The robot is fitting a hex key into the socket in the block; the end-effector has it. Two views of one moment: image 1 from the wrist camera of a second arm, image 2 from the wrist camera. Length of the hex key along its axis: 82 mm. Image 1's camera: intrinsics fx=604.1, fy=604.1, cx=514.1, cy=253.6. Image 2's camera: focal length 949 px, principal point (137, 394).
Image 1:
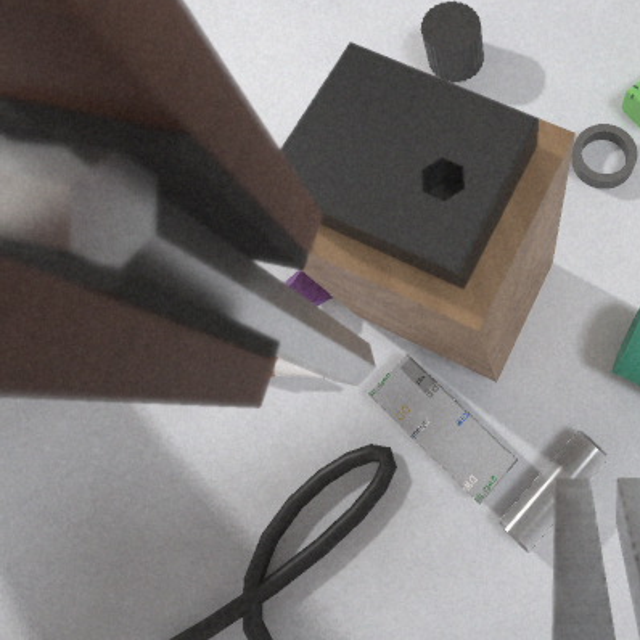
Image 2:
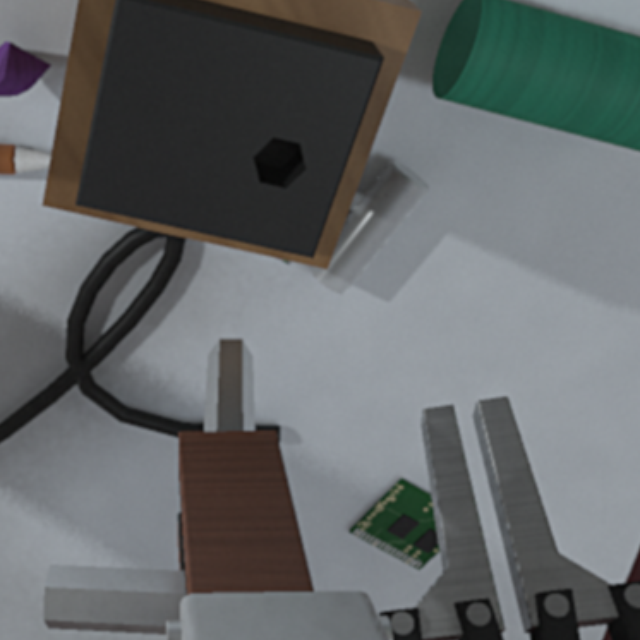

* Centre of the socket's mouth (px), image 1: (443, 179)
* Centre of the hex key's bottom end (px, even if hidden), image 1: (353, 363)
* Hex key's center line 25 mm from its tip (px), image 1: (306, 337)
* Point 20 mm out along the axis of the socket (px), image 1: (430, 134)
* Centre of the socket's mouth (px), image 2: (279, 163)
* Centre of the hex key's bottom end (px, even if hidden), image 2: (230, 354)
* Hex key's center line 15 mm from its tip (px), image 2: (229, 390)
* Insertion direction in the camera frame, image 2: [0.04, -0.54, 0.84]
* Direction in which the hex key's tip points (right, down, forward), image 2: [0.09, -0.52, 0.85]
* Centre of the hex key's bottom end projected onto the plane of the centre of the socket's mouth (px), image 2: (230, 353)
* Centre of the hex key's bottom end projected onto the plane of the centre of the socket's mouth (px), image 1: (353, 363)

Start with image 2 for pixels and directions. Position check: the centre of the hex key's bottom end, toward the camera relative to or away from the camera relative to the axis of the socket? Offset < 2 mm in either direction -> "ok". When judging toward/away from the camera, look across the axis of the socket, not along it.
Away

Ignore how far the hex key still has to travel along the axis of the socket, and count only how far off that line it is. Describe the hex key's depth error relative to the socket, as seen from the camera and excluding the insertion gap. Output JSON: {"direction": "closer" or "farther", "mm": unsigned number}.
{"direction": "farther", "mm": 41}

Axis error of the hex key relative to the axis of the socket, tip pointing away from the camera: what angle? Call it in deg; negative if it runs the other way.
2

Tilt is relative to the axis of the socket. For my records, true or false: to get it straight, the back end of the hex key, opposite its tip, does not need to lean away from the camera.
False

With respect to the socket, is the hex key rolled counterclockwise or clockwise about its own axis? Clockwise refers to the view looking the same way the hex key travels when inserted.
Counterclockwise

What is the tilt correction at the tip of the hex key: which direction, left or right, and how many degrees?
Left, 3°

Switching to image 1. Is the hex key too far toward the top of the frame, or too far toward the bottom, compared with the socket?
Too far toward the bottom

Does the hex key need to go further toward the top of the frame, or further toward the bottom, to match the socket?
Further toward the top
